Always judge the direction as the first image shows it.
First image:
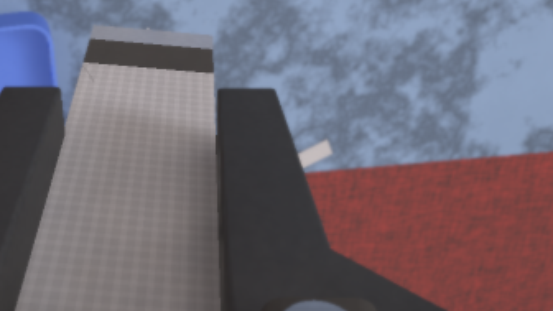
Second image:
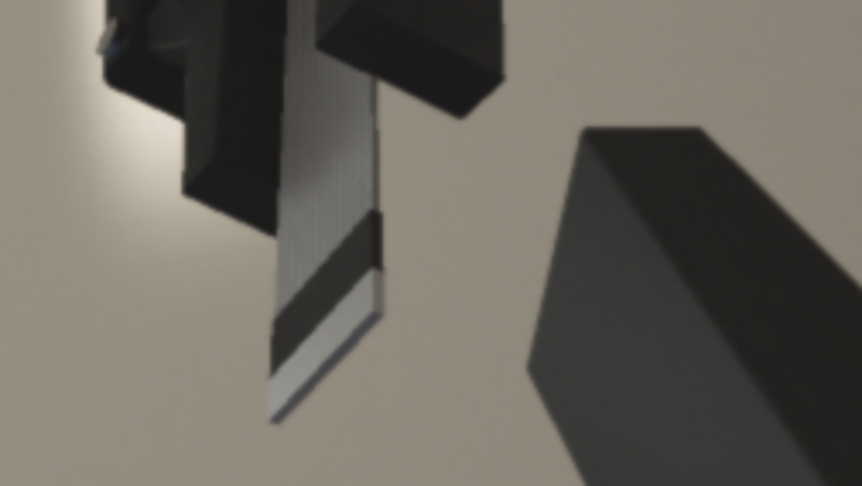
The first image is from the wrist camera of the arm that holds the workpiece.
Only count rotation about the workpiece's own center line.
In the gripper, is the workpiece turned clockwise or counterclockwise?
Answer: Clockwise
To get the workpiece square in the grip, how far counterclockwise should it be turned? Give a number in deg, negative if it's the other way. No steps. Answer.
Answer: 5
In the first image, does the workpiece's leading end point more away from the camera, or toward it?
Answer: Away
